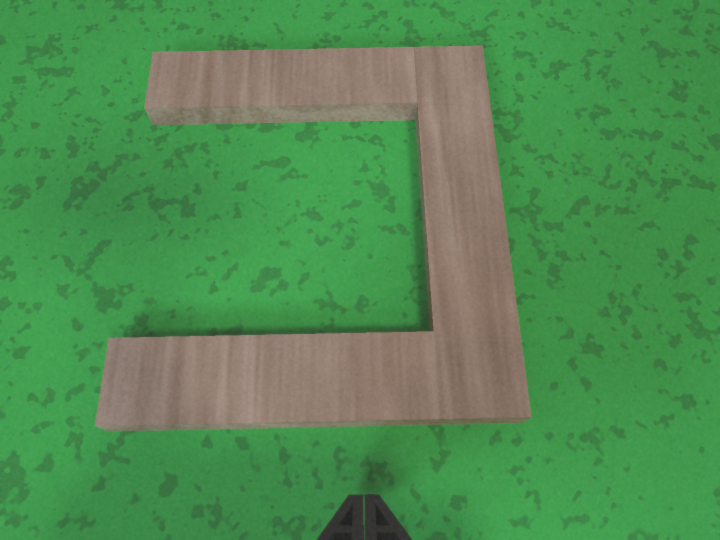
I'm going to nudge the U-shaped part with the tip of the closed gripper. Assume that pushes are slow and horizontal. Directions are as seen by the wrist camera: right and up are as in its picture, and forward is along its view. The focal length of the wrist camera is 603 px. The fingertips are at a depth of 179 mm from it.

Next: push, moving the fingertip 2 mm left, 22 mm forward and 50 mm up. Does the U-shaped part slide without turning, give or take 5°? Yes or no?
Yes
